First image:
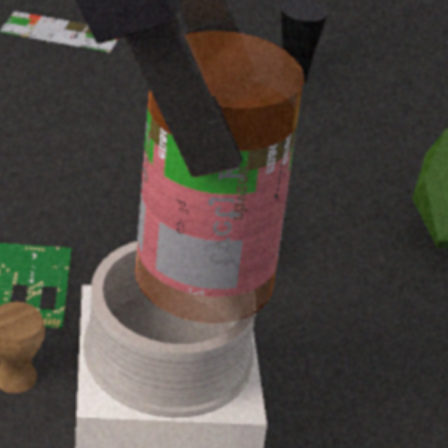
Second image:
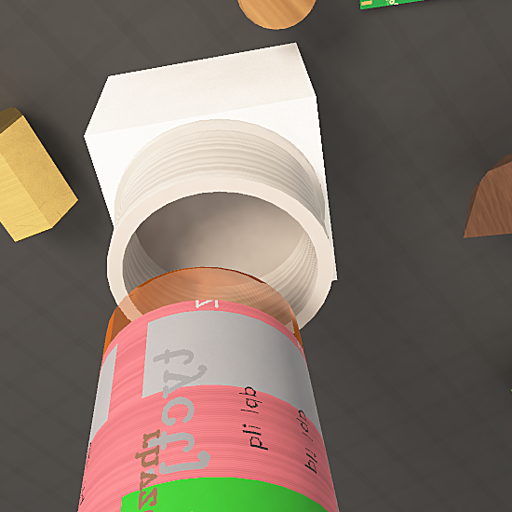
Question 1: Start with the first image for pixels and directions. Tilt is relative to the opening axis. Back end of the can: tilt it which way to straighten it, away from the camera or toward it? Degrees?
Toward the camera, 2°
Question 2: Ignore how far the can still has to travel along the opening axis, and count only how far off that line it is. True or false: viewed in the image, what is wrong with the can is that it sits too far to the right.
True
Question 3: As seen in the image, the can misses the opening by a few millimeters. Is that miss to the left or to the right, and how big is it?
To the right, 10.8 mm
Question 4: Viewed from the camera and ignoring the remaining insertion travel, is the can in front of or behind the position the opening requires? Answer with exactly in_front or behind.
in_front
